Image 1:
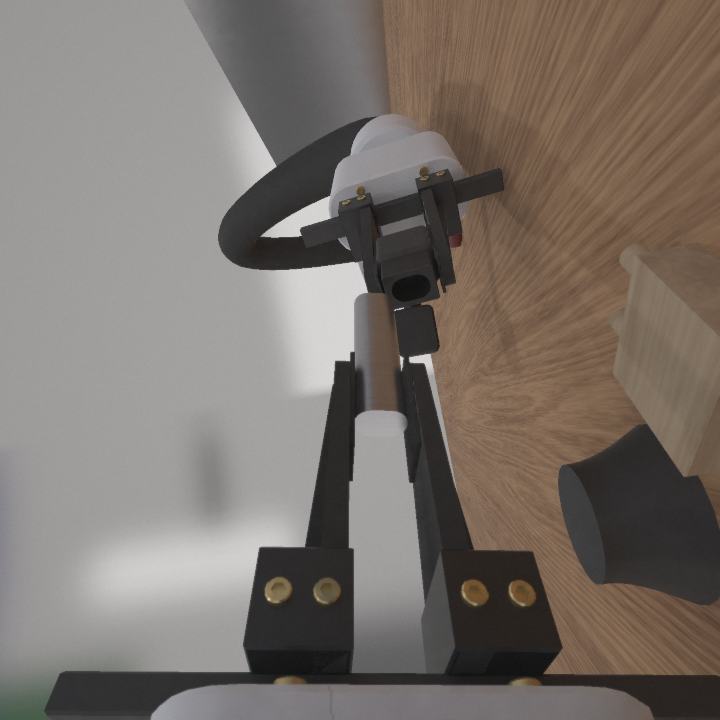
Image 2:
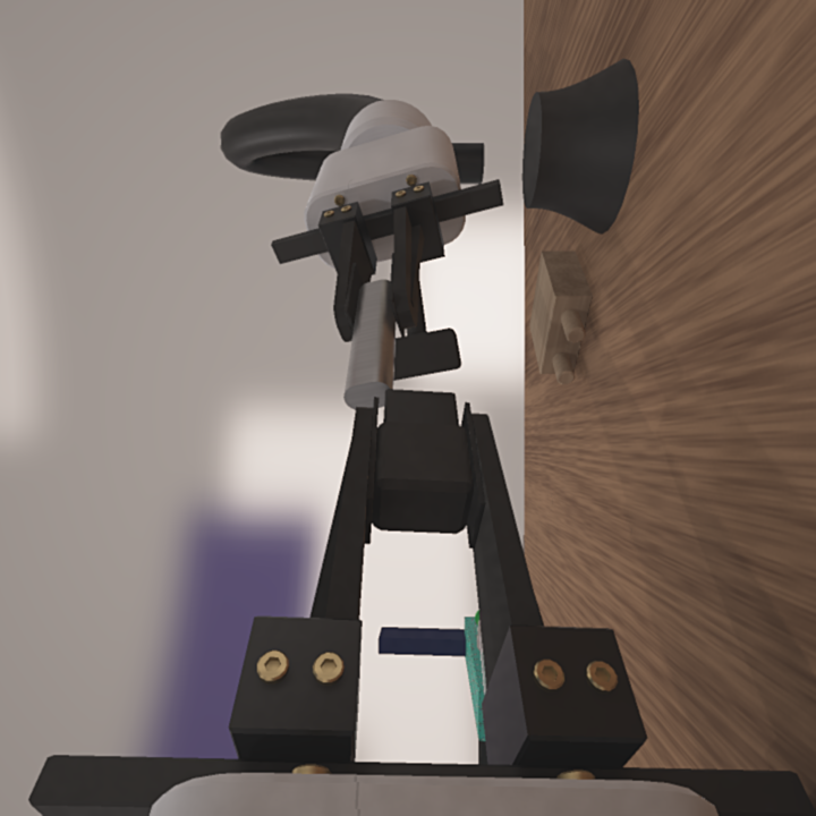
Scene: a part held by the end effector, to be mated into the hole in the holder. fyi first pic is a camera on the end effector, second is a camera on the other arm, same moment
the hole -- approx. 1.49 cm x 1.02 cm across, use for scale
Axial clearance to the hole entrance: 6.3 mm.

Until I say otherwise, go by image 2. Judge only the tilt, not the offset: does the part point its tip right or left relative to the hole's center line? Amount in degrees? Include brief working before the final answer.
Tip at (368, 396)
50 mm back along its center line: (376, 307)
If it were straight, that would be at (375, 313)
The difference has a component of 1.3 px right
At about 2.76 px/mm, that's 1.3 / 2.76 = 0.5 mm
Its rear end leans asin(0.5 / 50) = 1° that way, so its tip points left
Answer: left, 1 degree

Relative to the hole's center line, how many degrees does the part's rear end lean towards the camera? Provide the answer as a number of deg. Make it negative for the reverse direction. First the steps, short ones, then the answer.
Tip at (368, 396)
50 mm back along its center line: (376, 307)
If it were straight, that would be at (375, 313)
The difference has a component of 5.7 px closer to the camera
At about 2.46 px/mm, that's 5.7 / 2.46 = 2.3 mm
Its rear end leans asin(2.3 / 50) = 3° that way, so its tip points farther from the camera
Answer: 3

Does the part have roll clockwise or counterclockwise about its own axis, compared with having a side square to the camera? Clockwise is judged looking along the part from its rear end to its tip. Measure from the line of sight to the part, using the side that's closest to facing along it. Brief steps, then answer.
Across its tip, its midline runs from (344, 401) to (391, 391)
Square to the camera, that would run from (343, 394) to (392, 399)
So it's rolled about 22° clockwise
Answer: clockwise

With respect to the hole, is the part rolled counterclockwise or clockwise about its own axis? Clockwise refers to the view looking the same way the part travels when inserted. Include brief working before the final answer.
Across its tip, its midline runs from (344, 401) to (391, 391)
Matched to the hole, that would run from (343, 395) to (392, 398)
So it's rolled about 20° clockwise
Answer: clockwise
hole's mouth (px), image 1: (411, 288)
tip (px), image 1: (373, 304)
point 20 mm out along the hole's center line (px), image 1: (415, 315)
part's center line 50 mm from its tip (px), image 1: (379, 396)
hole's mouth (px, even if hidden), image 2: (418, 410)
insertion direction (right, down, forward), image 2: [0.01, 0.62, -0.78]
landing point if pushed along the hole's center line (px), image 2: (367, 410)
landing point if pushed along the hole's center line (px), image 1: (373, 296)
